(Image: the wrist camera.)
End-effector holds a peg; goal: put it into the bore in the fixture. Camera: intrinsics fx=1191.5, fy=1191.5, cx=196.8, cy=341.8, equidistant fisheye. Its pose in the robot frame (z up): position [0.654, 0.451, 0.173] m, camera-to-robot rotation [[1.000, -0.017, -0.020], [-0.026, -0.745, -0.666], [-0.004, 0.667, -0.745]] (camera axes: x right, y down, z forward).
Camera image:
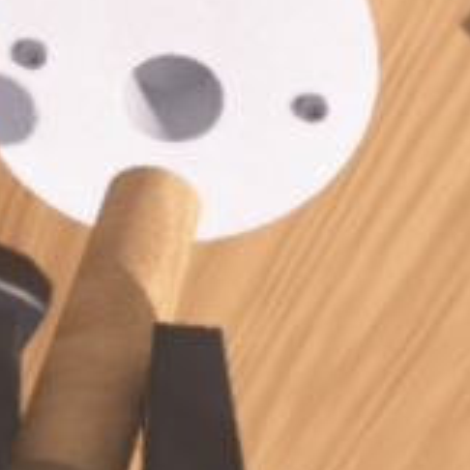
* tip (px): [153, 202]
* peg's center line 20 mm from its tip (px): [112, 330]
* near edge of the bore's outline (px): [173, 55]
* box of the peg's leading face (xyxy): [106, 164, 201, 238]
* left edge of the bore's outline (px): [119, 98]
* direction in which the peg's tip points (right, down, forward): [0.19, -0.74, 0.65]
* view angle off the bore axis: 30°
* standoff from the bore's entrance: 22.4 mm
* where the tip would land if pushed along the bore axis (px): [159, 103]
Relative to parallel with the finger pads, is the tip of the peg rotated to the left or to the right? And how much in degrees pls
right, 10°
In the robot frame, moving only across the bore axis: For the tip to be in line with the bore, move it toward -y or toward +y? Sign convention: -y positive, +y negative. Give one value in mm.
-0.4
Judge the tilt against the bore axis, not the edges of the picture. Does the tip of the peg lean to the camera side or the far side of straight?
It leans to the camera side, by 8°.
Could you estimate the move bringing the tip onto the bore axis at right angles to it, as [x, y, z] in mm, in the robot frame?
[1.5, 0.4, 0.0]
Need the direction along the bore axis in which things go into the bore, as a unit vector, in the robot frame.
[0.00, 0.00, -1.00]
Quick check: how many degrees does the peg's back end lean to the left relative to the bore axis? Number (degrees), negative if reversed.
10
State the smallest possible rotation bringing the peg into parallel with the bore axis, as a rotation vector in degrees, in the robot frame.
[-7, 11, 0]
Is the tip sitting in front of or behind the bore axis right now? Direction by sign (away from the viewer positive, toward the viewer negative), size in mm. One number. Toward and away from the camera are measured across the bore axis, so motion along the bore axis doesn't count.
0.5
